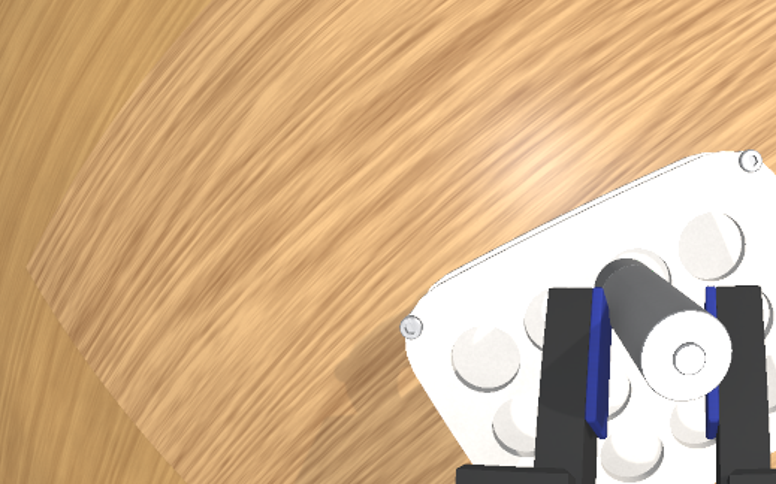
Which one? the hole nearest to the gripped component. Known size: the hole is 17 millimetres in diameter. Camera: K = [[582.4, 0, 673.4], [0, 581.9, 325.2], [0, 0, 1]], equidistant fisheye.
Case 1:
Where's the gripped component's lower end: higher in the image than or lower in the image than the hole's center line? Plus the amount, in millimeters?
0 mm

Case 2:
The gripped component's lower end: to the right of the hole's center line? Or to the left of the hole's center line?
Left

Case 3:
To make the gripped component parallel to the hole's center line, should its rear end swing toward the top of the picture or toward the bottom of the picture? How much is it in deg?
0 deg

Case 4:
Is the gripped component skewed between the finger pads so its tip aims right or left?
Left

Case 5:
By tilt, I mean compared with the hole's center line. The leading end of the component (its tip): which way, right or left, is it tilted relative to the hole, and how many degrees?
Left, 3°

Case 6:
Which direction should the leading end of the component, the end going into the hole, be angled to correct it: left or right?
right
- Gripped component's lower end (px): (624, 288)
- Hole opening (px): (636, 283)
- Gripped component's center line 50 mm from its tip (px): (688, 357)
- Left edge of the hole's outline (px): (601, 285)
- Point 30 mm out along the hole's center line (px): (662, 315)
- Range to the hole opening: 13.8 cm
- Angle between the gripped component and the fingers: 53 deg

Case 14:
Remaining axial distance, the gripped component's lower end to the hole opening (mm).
Unclear when looking along the axis: roughly 0 to 13 mm. A look from the side would help.
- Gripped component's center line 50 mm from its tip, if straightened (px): (673, 358)
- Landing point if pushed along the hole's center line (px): (622, 285)
